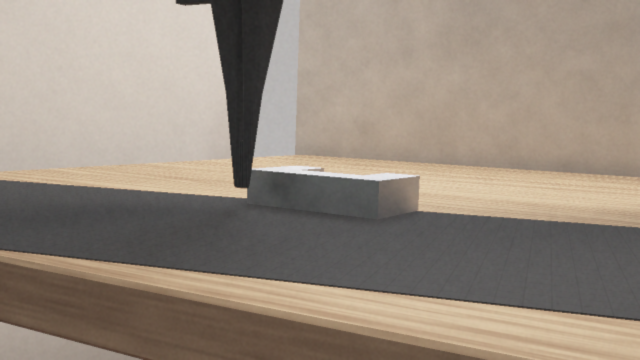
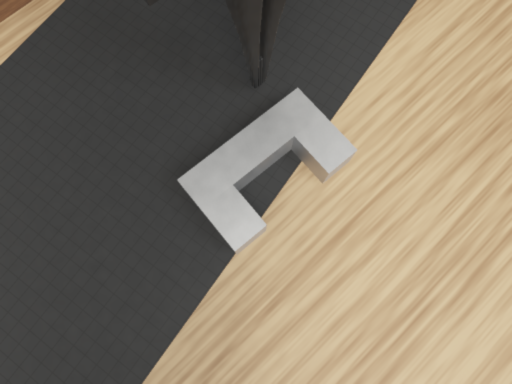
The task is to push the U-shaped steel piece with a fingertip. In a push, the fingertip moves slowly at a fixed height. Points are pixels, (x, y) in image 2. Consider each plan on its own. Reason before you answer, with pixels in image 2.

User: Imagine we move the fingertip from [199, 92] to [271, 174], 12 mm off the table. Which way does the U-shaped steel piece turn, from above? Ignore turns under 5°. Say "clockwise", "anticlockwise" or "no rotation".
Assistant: Center of mass: [262, 164]
The line of the push goes through the center of mass.
That leaves almost no lever to turn it.
Answer: no rotation

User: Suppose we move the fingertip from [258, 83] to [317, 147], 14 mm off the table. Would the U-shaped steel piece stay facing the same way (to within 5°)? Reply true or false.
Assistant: Center of mass: [262, 164]
Looking along the push, its line passes 38 mm left of the center of mass.
Pushing on the left turns it clockwise.
Answer: false

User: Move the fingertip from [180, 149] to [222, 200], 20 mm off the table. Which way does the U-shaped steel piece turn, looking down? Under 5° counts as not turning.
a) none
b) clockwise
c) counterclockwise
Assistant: Center of mass: [262, 164]
Looking along the push, its line passes 38 mm right of the center of mass.
Pushing on the right turns it counterclockwise.
Answer: c

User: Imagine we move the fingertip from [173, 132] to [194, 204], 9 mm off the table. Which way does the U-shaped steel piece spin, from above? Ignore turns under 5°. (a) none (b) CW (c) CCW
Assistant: Center of mass: [262, 164]
Looking along the push, its line passes 54 mm right of the center of mass.
Pushing on the right turns it counterclockwise.
Answer: c

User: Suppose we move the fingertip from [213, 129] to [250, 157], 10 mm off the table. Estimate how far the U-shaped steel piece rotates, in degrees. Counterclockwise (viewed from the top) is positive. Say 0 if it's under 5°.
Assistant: Center of mass: [262, 164]
Looking along the push, its line passes 1 mm right of the center of mass.
That leaves almost no lever to turn it.
Answer: 0

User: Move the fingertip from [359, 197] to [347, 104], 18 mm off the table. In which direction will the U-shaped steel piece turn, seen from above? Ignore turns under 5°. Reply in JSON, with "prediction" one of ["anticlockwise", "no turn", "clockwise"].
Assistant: Center of mass: [262, 164]
Looking along the push, its line passes 63 mm right of the center of mass.
Pushing on the right turns it counterclockwise.
Answer: {"prediction": "anticlockwise"}

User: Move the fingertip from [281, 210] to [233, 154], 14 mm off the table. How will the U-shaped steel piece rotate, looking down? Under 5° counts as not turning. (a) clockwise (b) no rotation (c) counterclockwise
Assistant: Center of mass: [262, 164]
Looking along the push, its line passes 11 mm left of the center of mass.
Pushing on the left turns it clockwise.
Answer: a

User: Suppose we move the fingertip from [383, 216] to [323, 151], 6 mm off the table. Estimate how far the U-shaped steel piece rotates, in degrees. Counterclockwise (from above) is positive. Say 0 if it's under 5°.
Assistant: Center of mass: [262, 164]
Looking along the push, its line passes 42 mm right of the center of mass.
Pushing on the right turns it counterclockwise.
Answer: 13
